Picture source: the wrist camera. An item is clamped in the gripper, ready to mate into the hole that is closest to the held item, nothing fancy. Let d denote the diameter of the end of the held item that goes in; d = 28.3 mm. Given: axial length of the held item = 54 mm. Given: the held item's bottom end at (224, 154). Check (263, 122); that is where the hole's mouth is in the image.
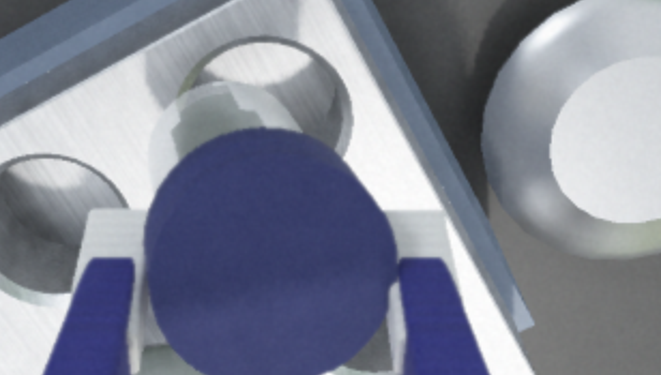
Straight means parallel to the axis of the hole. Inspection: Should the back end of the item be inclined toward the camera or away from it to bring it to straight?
The back end should be inclined 5° away from the camera.

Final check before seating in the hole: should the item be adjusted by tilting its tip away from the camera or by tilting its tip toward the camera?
It should be adjusted by tilting its tip 5° toward the camera.

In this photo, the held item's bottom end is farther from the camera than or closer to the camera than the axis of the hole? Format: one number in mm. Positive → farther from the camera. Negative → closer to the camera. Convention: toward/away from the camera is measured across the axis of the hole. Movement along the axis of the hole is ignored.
1.6
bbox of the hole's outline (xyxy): [184, 46, 343, 194]
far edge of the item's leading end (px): (222, 219)
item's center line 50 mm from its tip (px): (270, 263)
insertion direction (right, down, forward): [0.00, -0.37, 0.93]
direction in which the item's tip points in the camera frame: [-0.17, -0.28, 0.94]
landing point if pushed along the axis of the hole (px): (227, 127)
